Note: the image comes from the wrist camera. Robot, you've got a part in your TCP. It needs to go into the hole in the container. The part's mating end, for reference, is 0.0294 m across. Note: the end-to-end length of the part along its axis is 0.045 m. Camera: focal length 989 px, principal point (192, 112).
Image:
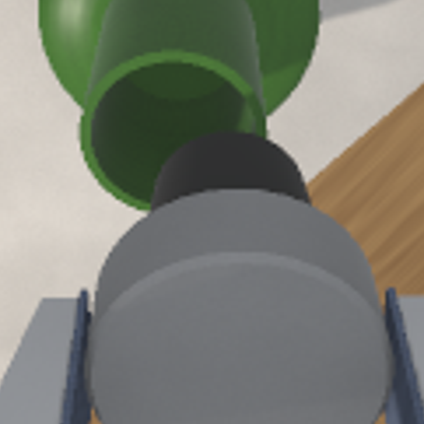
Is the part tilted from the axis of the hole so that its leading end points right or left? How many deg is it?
0°
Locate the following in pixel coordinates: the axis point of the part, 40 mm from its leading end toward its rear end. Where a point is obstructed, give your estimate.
(237, 355)
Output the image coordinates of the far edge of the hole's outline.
(174, 207)
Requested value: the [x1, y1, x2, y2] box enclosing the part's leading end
[154, 131, 305, 258]
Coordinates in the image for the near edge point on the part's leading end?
(230, 131)
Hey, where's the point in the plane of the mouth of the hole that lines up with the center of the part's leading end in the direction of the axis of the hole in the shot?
(228, 168)
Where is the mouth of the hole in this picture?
(173, 137)
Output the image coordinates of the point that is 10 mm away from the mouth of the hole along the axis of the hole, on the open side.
(171, 165)
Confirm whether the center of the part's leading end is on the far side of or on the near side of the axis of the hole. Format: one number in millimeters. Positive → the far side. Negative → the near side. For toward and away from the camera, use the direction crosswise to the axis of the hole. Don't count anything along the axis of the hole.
+6.6
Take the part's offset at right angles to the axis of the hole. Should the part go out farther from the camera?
No
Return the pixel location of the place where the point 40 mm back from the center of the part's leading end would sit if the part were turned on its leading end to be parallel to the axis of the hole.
(237, 354)
